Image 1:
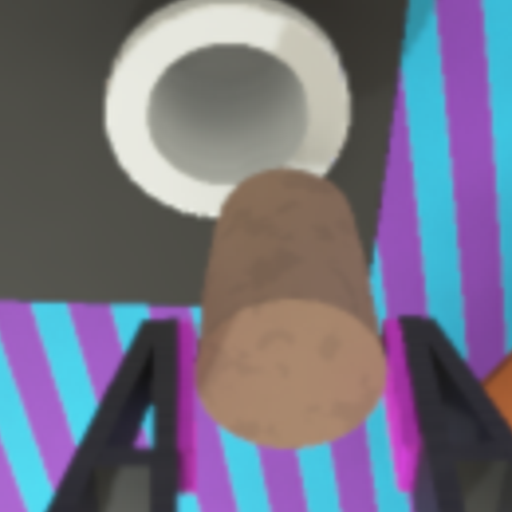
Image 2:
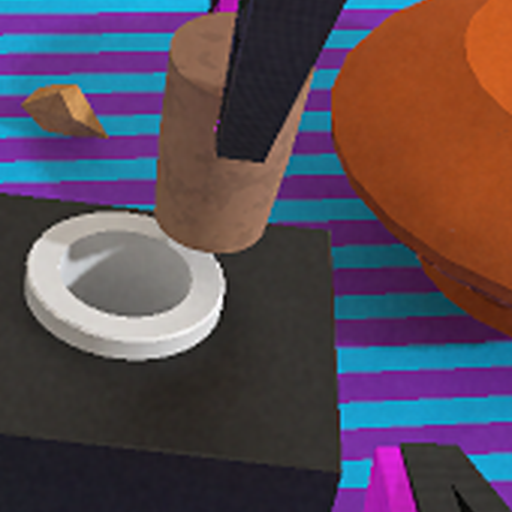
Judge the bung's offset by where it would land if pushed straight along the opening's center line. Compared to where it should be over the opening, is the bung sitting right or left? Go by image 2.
right

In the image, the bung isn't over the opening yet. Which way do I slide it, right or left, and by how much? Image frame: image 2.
Left, 10.6 mm

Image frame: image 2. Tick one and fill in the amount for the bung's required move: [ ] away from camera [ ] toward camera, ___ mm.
Toward camera, 8.4 mm

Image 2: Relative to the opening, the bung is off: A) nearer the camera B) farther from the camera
B
